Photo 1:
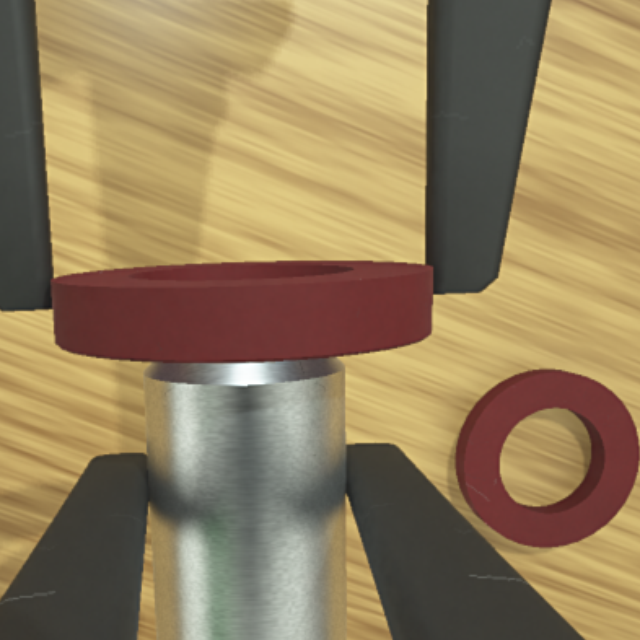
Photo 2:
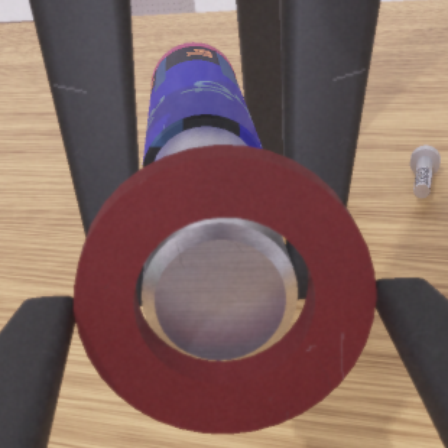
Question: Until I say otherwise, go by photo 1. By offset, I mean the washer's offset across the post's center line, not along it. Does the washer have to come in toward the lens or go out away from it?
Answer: out
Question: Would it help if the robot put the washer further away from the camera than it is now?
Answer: Yes
